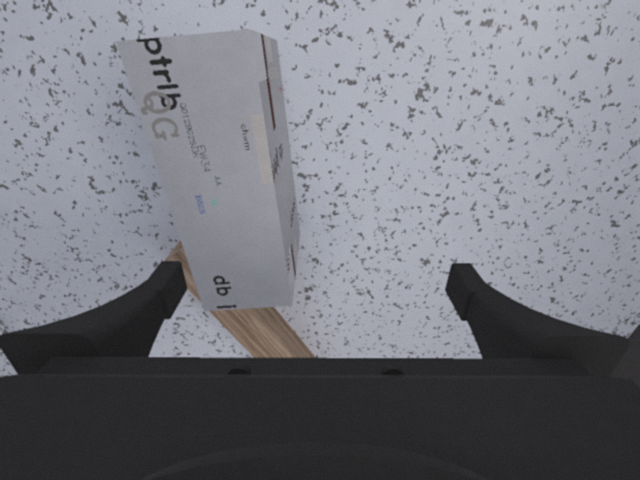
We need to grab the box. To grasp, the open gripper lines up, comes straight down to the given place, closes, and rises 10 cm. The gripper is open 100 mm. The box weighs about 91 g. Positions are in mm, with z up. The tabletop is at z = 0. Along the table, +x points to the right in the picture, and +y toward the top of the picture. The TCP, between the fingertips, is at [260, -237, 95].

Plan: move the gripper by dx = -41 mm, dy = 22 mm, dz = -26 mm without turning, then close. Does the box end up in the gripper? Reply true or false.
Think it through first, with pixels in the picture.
Open fingertips: [98, 195] and [338, 197]
Their height above the table: 68 mm
Way in: clear.
The fingers overlap it by 6 mm from their tips.
Width at the pads: 44 mm
Once gripped, the pads press on it about 5° from head-on.
Weight: about 91 g
Center of mass: [241, 172], 2 mm horizontally from the middle of where it's gripped
The pads can hold that.
Answer: true

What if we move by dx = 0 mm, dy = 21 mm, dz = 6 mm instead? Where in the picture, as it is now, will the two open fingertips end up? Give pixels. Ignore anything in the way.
[165, 234] and [465, 236]

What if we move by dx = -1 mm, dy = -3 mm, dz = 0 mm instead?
[184, 281] and [444, 282]

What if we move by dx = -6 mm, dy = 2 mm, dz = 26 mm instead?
[132, 318] and [457, 320]

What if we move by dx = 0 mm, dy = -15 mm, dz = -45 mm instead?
[222, 248] and [412, 250]
